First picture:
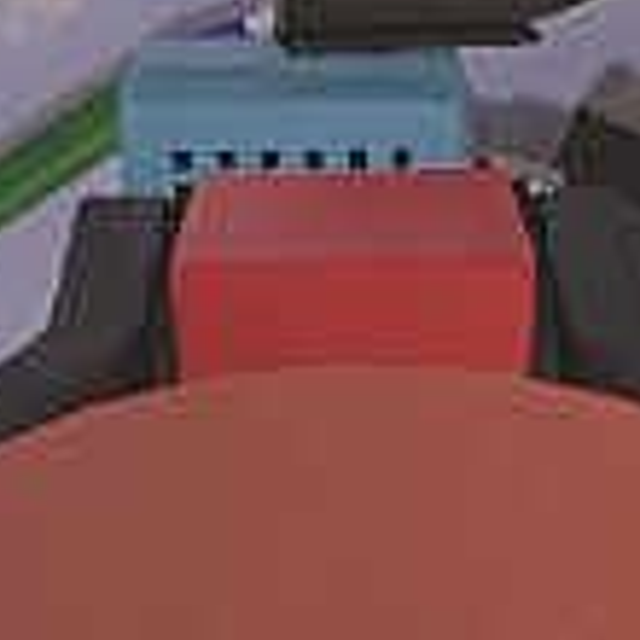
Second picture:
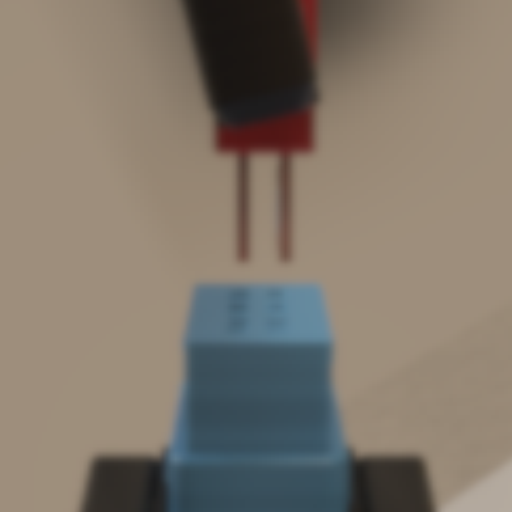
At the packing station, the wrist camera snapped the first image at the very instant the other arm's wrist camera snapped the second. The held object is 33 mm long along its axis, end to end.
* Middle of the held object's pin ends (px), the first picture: x=351, y=194
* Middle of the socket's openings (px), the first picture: x=292, y=181
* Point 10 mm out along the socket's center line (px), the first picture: x=289, y=212
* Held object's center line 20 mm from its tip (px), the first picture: x=353, y=265
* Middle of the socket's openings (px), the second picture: x=257, y=310
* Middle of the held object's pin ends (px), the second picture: x=263, y=245
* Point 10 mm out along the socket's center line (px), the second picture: x=257, y=200
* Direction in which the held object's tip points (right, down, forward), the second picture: [0.00, 0.94, 0.33]
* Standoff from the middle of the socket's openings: 6.8 mm
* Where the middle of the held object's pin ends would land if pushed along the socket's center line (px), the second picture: x=263, y=320
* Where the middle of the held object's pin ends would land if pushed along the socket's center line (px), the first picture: x=351, y=174
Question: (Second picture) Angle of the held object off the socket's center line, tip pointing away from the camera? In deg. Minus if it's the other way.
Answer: 0.0
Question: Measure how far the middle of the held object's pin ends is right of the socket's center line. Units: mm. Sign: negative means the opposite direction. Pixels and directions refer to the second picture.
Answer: 0.5
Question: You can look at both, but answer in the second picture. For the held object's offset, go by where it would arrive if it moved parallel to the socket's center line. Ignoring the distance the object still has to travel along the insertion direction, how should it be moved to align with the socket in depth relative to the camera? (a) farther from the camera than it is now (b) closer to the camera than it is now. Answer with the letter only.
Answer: a
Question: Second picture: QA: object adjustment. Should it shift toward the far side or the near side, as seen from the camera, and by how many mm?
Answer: Far side, 4.8 mm
